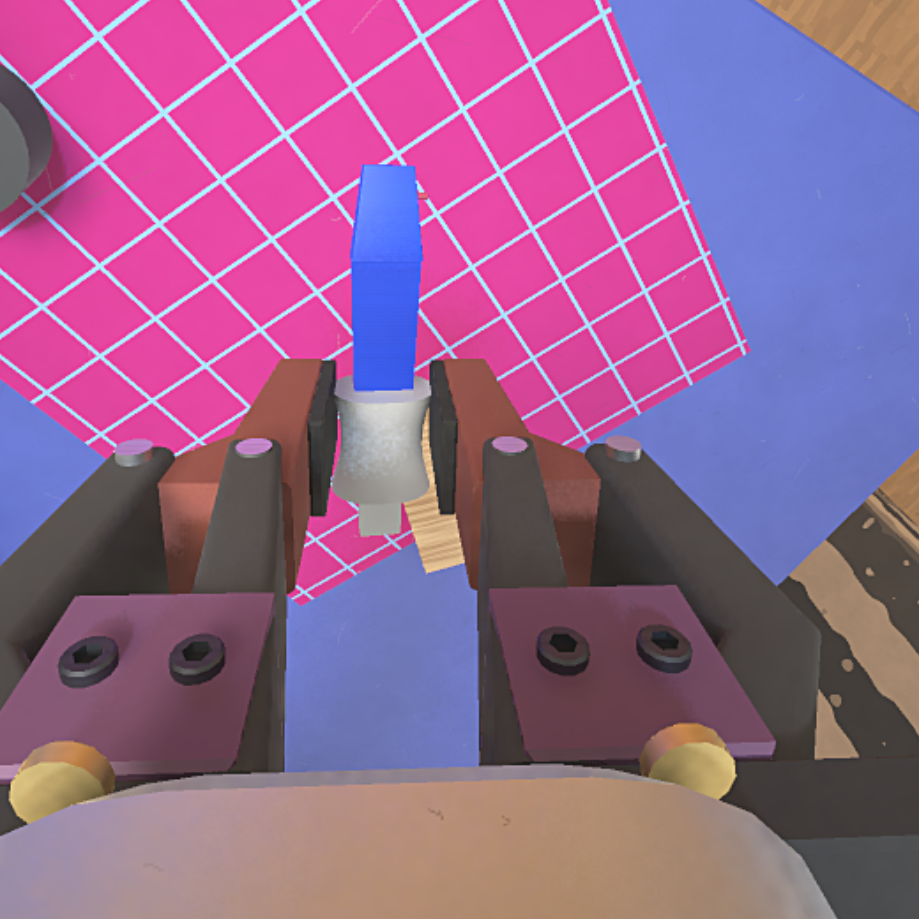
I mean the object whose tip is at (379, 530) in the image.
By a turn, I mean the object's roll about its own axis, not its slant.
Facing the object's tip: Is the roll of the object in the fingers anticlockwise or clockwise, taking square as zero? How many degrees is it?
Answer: 7° clockwise

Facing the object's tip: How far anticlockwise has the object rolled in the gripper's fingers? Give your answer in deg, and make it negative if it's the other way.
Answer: -7

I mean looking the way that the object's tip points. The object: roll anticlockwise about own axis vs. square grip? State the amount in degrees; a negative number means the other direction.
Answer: 7

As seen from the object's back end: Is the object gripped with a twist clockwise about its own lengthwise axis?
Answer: No
